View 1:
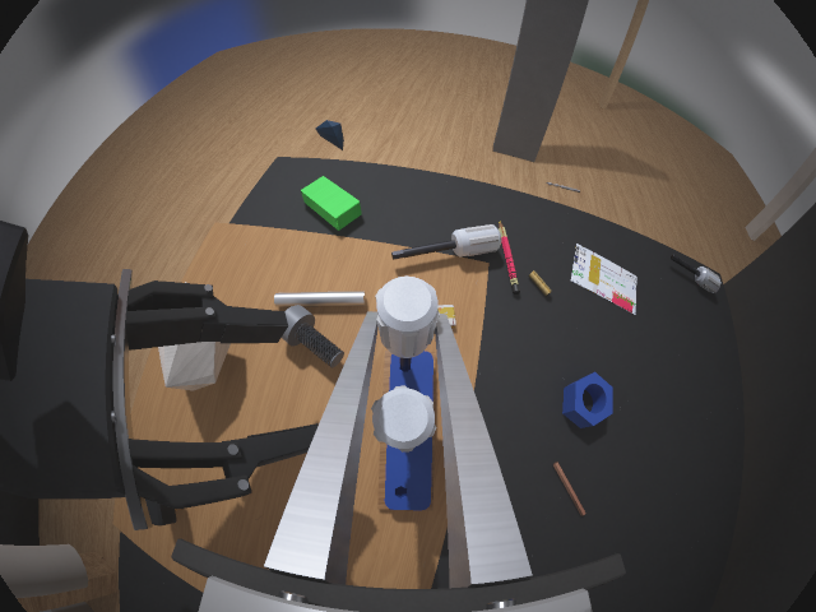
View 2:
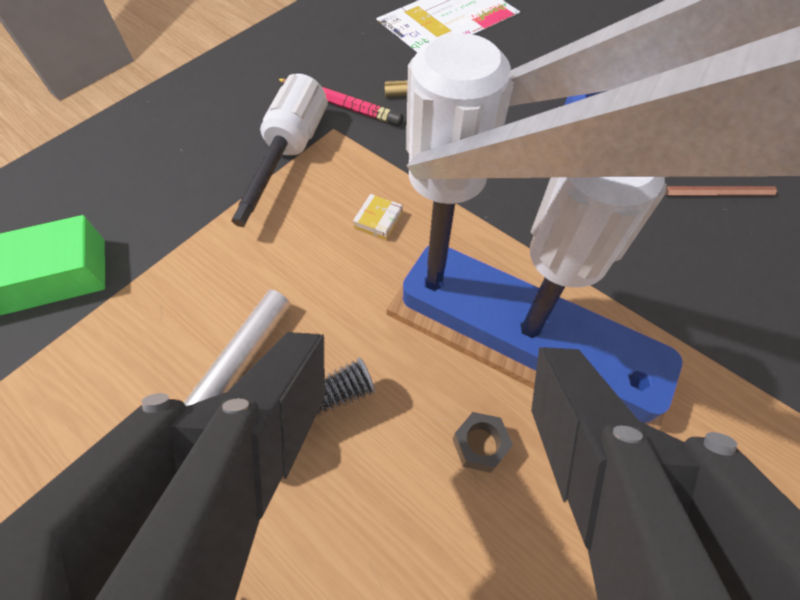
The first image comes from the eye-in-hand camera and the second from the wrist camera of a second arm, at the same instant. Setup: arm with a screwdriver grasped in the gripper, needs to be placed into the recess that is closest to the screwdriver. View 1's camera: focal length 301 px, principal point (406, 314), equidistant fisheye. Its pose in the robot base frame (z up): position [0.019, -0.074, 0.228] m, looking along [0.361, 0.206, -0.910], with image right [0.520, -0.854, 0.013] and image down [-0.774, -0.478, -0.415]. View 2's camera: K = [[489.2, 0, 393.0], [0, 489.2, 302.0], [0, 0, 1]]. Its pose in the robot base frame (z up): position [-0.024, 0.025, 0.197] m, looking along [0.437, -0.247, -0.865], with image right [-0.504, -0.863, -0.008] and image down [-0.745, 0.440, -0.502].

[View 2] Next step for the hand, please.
It's lined up and straight, so push it straight in.
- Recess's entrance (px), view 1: (405, 366)
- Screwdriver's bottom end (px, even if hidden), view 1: (405, 364)
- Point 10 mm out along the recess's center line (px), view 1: (405, 362)
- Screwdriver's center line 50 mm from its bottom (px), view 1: (406, 341)
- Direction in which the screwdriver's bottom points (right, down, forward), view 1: [-0.01, 0.41, 0.91]
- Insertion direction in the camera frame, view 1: [-0.01, 0.42, 0.91]
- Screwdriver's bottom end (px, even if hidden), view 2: (434, 277)
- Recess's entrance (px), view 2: (434, 282)
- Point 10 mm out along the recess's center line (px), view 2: (435, 269)
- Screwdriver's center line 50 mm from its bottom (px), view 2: (444, 197)
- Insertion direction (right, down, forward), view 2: [0.01, 0.50, 0.86]
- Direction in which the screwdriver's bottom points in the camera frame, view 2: [0.01, 0.50, 0.87]
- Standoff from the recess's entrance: 3.9 mm
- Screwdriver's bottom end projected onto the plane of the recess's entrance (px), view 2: (434, 282)
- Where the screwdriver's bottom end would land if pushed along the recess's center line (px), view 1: (405, 366)
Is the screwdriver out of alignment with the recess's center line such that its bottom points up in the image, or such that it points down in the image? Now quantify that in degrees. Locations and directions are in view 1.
0°
